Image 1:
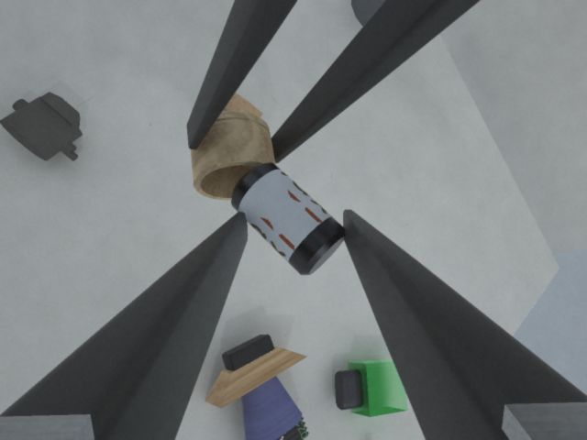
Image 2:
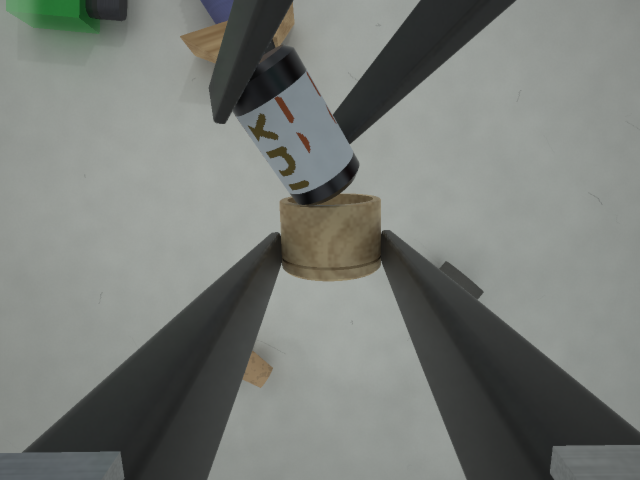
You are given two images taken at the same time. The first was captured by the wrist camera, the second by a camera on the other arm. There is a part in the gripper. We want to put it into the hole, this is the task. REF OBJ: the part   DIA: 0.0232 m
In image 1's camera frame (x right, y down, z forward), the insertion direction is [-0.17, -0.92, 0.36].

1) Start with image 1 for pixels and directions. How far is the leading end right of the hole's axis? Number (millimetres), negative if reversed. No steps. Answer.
6
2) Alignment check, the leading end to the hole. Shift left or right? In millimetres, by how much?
Left, 6 mm
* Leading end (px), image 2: (329, 185)
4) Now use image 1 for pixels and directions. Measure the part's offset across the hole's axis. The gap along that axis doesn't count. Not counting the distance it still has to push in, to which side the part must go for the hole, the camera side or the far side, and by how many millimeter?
To the far side, 10 mm.
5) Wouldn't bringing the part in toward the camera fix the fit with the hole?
No
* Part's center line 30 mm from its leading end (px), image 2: (275, 100)
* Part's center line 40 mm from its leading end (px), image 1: (325, 254)
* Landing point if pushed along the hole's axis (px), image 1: (249, 170)
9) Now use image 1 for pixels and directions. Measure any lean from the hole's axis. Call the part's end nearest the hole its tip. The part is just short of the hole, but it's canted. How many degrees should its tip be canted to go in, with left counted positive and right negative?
-35°
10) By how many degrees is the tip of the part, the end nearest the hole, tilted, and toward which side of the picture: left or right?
35° to the left
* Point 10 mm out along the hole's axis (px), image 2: (329, 169)
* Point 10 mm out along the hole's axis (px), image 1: (239, 204)
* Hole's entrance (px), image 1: (236, 182)
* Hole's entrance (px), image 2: (330, 198)
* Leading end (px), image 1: (250, 182)
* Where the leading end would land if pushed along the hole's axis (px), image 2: (329, 203)
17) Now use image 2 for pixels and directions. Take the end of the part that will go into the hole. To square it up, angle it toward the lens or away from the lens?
Toward the lens
